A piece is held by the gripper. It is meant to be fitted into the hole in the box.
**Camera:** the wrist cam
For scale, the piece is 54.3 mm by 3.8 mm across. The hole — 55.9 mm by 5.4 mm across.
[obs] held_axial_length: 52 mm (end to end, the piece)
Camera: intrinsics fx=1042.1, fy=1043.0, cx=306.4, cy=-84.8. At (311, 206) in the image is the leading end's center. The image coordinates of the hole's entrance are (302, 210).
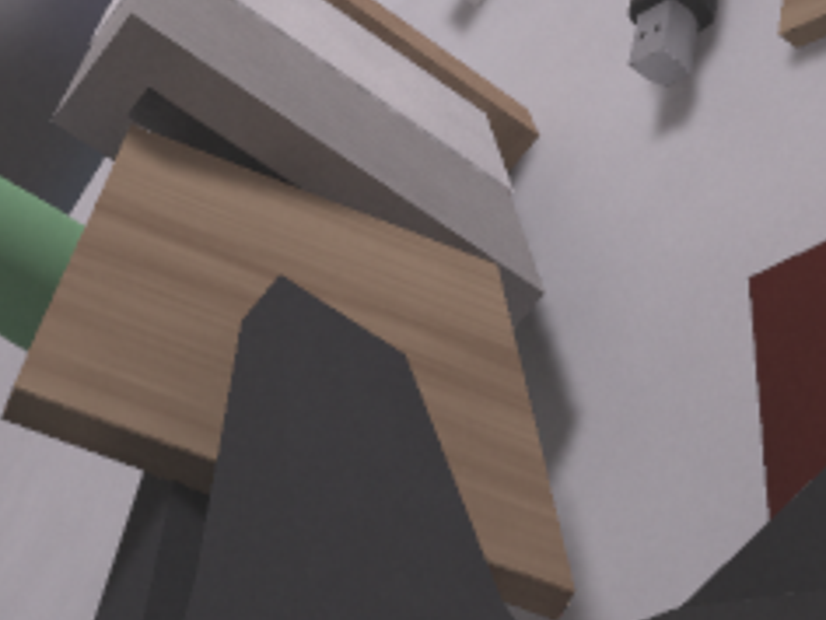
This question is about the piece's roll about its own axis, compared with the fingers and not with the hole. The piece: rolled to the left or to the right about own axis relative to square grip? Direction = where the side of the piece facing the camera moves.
left
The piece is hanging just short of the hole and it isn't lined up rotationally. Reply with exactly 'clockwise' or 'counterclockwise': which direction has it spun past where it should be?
counterclockwise
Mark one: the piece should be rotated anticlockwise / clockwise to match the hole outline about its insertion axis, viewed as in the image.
clockwise
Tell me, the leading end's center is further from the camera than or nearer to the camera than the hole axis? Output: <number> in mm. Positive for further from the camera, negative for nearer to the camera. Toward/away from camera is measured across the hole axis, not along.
-2
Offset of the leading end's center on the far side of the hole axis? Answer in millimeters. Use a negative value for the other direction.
-2
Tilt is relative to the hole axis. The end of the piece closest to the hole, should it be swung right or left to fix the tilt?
It should be swung left.
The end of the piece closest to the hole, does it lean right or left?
It leans right.
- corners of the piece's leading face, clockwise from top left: (131, 123), (496, 264), (485, 286), (122, 147)
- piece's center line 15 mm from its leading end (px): (306, 269)
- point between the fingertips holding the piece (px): (282, 379)
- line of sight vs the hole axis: 31°
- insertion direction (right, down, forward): [0.01, -0.26, 0.97]
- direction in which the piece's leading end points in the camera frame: [0.04, -0.25, 0.97]
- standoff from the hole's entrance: 2 mm
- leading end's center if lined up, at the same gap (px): (302, 217)
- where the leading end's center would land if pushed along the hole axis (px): (311, 199)
